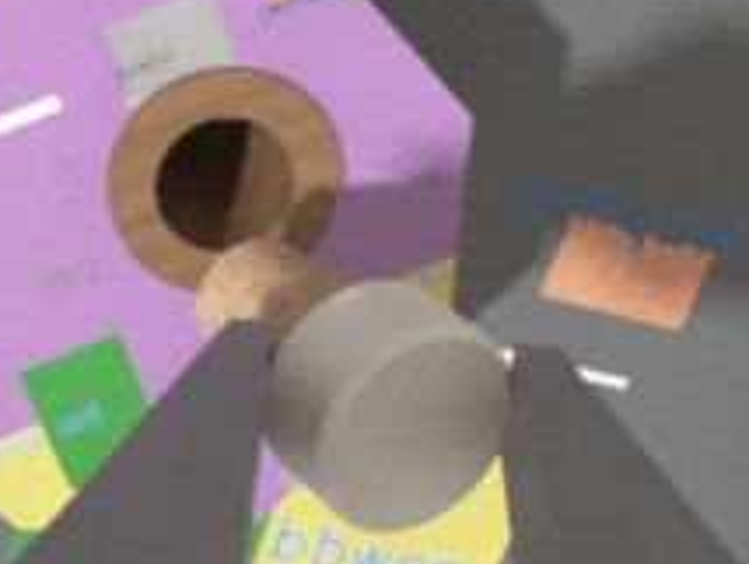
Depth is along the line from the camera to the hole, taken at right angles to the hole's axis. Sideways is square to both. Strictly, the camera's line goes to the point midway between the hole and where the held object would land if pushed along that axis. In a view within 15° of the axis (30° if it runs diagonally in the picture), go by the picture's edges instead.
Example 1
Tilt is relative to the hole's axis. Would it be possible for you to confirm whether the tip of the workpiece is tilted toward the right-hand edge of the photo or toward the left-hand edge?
It is tilted toward the left-hand edge.
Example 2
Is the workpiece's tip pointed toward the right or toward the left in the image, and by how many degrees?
Toward the left, 15°
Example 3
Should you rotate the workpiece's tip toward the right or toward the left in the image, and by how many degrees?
Toward the right, 15°
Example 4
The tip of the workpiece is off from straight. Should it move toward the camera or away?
away
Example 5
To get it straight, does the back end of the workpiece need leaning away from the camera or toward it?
Toward the camera
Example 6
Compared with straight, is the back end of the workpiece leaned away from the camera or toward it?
Away from the camera
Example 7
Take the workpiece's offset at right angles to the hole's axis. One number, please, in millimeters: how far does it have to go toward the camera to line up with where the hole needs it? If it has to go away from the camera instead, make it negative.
+6 mm
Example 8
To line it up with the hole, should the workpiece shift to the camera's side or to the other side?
the camera's side
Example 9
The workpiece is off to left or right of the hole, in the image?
Left
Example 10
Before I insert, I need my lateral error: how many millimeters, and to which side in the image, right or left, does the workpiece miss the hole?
3 mm, left
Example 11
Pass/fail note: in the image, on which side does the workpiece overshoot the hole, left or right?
Left
